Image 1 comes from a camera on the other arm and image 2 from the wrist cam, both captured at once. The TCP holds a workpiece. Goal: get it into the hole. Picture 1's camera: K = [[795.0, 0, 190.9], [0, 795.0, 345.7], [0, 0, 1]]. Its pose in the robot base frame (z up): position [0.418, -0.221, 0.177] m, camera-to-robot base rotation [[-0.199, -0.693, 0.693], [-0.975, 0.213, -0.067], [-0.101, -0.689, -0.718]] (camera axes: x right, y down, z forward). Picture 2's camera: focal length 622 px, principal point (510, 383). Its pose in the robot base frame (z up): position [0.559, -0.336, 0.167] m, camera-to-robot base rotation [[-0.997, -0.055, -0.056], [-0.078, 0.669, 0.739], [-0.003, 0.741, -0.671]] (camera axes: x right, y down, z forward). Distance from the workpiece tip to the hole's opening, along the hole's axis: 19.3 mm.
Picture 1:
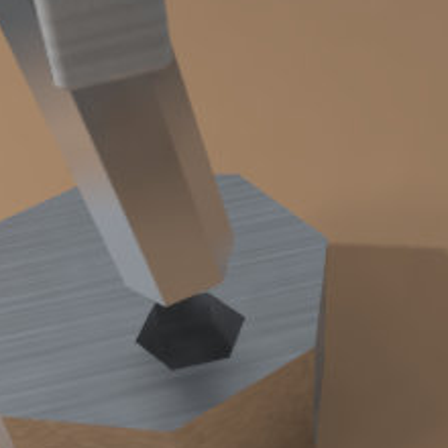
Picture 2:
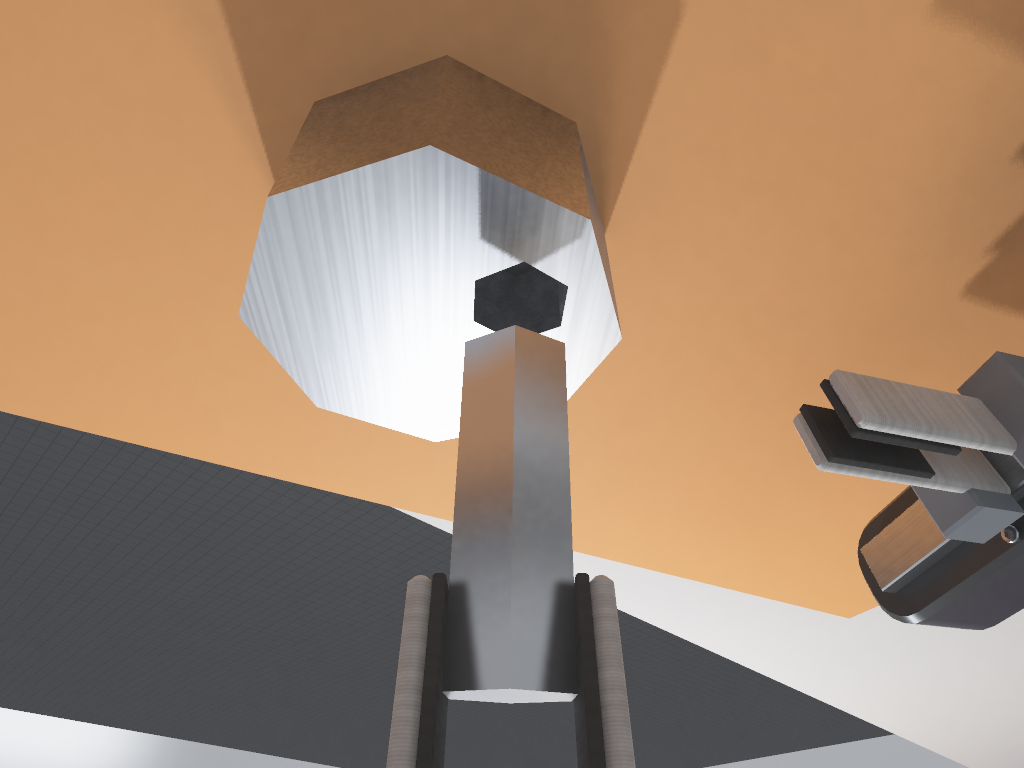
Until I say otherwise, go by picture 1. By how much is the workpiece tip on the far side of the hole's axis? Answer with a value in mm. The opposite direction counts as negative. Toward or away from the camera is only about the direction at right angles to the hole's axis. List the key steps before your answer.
Picture 1: tip at (180, 263), hole at (190, 329)
Picture 2: tip at (515, 358), hole at (519, 304)
Let g be the gap along the axis, d the offset away from picture 1's camera, and s the offset to the right in picture 1
s ≈ -0.1 mm
In picture 1 it looks 14.5 mm out along the axis: 0.71 g + 0.7 d = 14.5
In picture 2 it looks -1.2 mm across the axis (right is positive): -0.98 d + 0.19 s = -1.2
Solving: g = 19.2 mm, d = 1.2 mm
So: 1.2
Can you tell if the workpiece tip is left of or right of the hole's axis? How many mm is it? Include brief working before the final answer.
Tip at (180, 263), hole at (190, 329)
Gap along the axis ≈ 19.3 mm
Pushed straight in, it lands at (189, 326)
Its miss has a component of 0.4 px left
Scale that way ≈ 4.29 px/mm
Offset = 0.4 / 4.29 = 0.1 mm
So: left, 0.1 mm
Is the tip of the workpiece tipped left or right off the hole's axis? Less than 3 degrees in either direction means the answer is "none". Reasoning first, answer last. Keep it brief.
Tip at (180, 263)
30 mm back along its center line: (134, 150)
If it were straight, that would be at (162, 141)
The difference has a component of 28.8 px left
At about 5.29 px/mm, that's 28.8 / 5.29 = 5.4 mm
Its tail end leans asin(5.4 / 30) = 10° that way, so its tip points right
So: right
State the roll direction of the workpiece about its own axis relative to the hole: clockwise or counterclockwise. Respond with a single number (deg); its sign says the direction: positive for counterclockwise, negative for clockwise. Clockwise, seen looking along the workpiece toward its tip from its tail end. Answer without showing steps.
4
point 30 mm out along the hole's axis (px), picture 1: (175, 226)
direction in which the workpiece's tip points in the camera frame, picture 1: [0.28, 0.64, 0.72]
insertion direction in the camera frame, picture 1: [0.10, 0.69, 0.72]
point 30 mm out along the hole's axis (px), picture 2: (520, 393)
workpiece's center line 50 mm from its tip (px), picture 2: (511, 578)
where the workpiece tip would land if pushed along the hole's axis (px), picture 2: (514, 303)
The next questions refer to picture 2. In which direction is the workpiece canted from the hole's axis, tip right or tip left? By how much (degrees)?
right, 1 degree
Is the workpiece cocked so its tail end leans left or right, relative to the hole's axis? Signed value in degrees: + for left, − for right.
1
